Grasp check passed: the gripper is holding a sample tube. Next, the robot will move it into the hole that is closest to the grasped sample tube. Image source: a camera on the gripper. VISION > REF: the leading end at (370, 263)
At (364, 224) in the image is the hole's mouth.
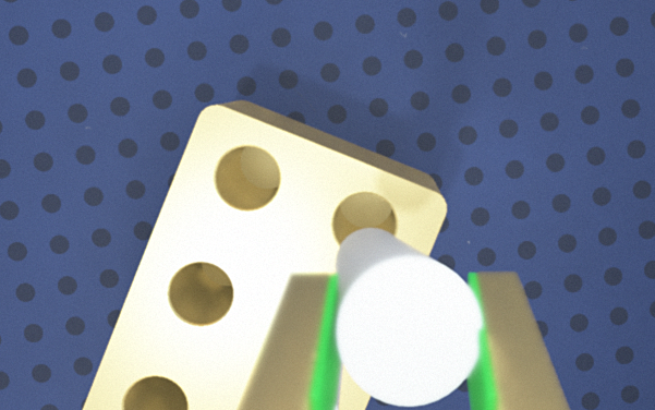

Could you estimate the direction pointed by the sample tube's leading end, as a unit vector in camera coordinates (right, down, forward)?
[-0.10, 0.10, 0.99]
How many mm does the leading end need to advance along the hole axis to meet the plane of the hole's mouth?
Hard to tell from nearly end-on: about 37 to 60 mm. A look from the side would help.
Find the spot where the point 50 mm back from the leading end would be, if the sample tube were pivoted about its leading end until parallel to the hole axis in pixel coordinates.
(368, 339)
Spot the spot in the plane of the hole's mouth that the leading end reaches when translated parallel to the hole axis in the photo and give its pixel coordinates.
(371, 227)
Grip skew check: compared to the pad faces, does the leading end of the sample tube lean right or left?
left
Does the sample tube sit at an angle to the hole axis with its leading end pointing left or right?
left
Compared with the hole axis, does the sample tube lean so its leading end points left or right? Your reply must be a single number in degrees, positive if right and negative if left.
-3
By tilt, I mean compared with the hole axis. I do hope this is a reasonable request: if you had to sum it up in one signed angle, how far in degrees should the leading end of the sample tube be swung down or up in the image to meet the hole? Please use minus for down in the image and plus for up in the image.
+10°
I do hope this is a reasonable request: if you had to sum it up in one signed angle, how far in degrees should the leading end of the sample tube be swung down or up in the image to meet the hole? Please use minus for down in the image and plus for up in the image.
+10°
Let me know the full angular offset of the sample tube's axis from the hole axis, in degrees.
10 degrees
